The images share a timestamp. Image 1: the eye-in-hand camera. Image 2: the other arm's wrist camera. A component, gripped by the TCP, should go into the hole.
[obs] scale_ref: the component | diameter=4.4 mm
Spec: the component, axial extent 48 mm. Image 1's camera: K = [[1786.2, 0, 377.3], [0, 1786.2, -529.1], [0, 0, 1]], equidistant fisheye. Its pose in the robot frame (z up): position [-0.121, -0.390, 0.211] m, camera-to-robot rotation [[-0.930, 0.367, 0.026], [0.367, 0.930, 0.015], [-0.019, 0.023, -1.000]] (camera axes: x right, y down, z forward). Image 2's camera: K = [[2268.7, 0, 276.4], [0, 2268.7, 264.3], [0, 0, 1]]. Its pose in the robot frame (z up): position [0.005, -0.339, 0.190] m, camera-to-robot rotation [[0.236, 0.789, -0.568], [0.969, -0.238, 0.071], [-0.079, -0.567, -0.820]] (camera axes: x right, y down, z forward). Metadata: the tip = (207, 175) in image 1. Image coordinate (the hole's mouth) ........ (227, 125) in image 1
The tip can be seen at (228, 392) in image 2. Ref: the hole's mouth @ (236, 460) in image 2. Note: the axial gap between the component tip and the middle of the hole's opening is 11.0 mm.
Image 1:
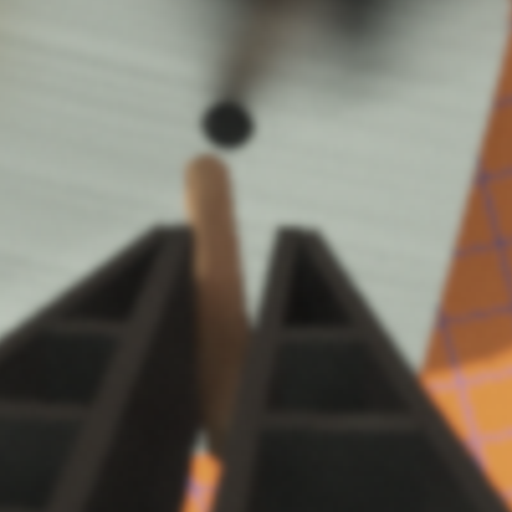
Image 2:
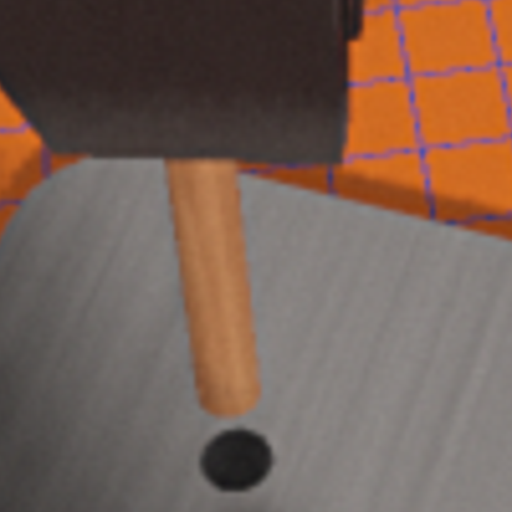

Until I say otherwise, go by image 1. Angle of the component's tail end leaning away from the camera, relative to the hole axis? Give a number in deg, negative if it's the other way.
-2

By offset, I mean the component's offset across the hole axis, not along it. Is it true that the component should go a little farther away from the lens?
No

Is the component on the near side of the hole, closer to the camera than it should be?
No

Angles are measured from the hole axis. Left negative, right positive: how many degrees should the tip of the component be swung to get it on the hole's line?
8°

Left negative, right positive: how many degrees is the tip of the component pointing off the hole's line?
-8°
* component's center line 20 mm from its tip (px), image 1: (216, 269)
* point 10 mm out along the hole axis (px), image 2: (223, 389)
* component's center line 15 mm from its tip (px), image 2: (210, 243)
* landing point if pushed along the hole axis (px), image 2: (243, 471)
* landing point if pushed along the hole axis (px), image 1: (219, 131)
